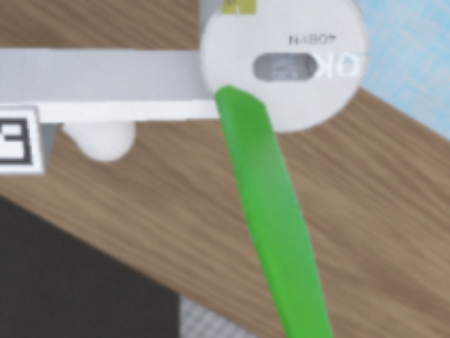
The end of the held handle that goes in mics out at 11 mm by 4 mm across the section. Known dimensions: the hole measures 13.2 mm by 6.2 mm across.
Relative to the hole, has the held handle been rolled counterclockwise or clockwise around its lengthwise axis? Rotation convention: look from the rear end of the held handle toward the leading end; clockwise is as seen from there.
Clockwise

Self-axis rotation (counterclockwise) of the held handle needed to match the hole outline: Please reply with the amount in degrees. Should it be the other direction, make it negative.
26.4

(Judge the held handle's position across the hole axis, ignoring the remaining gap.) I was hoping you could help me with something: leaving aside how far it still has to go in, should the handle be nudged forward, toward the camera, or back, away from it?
forward

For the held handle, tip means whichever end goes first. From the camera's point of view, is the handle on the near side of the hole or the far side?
The far side.

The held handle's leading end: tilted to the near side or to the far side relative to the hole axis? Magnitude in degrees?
Far side, 1.6°

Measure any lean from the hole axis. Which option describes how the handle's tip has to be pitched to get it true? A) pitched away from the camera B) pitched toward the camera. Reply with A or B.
B

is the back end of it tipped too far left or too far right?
right

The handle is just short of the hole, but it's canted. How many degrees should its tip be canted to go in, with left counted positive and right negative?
-5.8°
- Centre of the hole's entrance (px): (284, 67)
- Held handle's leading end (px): (237, 94)
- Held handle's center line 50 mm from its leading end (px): (276, 226)
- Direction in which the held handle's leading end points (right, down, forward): [-0.10, -0.63, 0.77]
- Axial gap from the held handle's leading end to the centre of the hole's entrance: 5.2 mm
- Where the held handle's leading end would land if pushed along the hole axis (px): (236, 82)
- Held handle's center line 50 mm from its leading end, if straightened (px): (246, 237)
